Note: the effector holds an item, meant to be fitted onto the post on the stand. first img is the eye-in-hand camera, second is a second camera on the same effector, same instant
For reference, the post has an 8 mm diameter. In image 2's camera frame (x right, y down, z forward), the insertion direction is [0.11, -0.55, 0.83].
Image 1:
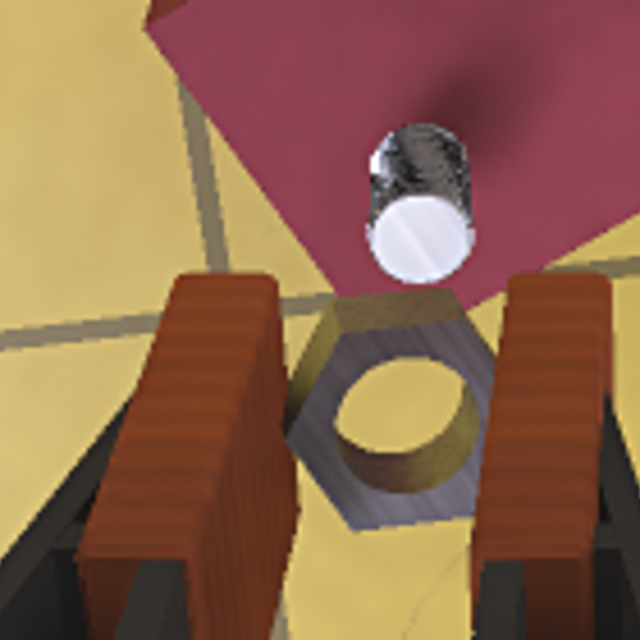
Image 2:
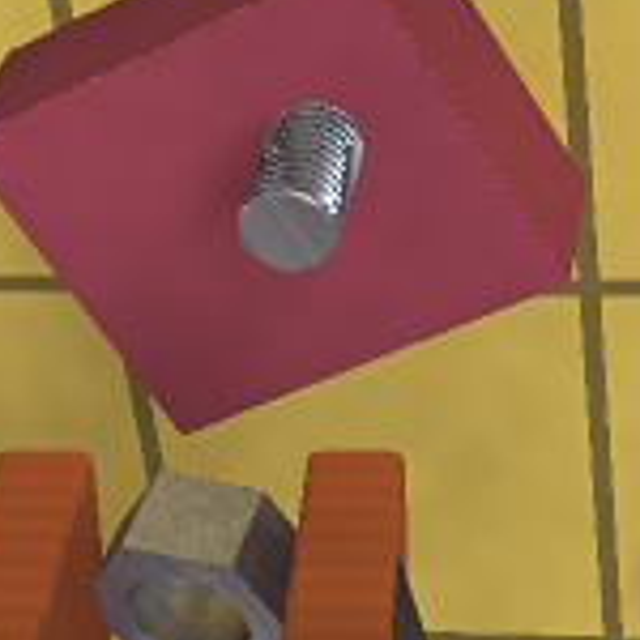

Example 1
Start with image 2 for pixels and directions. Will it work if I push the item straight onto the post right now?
Not yet. Swing the item's back end 5° right and 10° toward the camera, pivoting on its leading end. Move the item 2.7 mm left and 3.8 mm toward the camera. Then push it straight on.
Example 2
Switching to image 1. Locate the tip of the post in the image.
(420, 239)
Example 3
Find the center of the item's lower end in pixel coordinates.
(394, 387)
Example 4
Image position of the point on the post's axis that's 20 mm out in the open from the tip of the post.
(419, 368)
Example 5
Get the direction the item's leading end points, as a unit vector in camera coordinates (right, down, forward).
[-0.25, -0.20, 0.95]
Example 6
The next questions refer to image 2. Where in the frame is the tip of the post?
(287, 232)
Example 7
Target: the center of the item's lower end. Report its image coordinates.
(223, 540)
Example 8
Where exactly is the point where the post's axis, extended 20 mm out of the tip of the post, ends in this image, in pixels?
(231, 392)
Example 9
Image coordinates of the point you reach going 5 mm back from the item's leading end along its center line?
(197, 598)
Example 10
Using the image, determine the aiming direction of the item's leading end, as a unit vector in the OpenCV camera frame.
[0.25, -0.65, 0.72]
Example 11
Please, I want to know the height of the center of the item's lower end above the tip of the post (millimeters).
30.4
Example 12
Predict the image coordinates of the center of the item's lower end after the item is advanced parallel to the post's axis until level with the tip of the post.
(307, 279)
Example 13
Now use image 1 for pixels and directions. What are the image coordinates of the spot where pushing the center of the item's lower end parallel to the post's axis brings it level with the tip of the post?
(399, 187)
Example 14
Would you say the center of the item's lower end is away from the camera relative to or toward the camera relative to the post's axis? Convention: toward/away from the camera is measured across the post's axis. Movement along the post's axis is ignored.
Toward
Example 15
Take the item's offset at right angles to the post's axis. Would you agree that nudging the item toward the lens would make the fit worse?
Yes
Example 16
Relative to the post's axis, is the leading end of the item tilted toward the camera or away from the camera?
Away
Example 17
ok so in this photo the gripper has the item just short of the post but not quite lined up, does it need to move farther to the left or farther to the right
farther to the right
